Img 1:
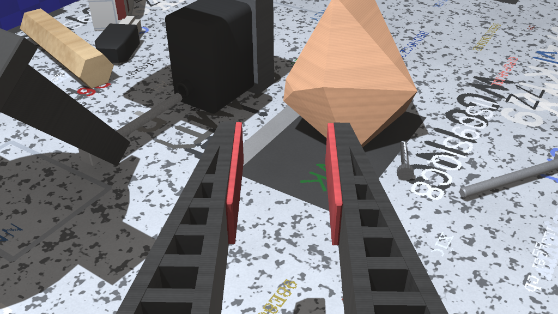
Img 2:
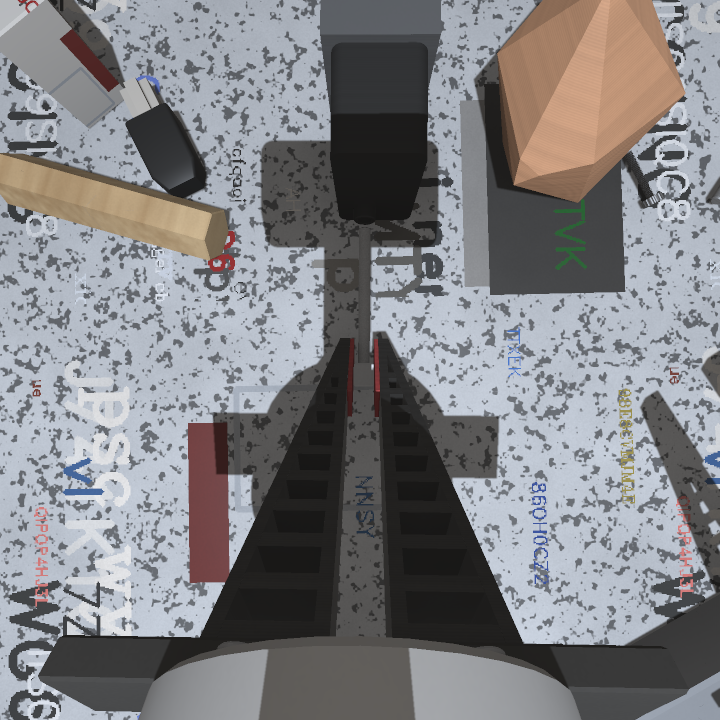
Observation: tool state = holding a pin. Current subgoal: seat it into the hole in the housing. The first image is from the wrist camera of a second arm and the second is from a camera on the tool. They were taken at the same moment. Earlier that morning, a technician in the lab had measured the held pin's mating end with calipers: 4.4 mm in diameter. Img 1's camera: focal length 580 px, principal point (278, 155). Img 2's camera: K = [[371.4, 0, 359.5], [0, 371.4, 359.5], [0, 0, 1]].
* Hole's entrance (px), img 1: (181, 90)
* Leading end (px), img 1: (179, 96)
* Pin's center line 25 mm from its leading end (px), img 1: (143, 119)
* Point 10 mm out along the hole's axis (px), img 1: (167, 99)
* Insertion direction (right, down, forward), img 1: [0.56, -0.49, 0.67]
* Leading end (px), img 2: (364, 228)
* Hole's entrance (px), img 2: (364, 220)
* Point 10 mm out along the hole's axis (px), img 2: (364, 247)
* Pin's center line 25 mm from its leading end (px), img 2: (364, 293)
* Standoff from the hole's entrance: 2 mm
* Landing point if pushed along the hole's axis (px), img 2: (364, 223)
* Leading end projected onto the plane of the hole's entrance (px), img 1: (182, 94)
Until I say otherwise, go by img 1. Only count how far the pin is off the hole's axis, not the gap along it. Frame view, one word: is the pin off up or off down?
down
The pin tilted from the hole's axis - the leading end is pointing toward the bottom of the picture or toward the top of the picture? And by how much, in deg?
0°
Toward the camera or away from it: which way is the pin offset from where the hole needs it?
Away
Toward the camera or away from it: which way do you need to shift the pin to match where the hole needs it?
Toward
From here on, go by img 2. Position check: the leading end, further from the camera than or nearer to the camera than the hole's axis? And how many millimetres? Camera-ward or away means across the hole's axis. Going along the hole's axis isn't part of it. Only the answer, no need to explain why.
2 mm further
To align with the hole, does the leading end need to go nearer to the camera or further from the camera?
Nearer
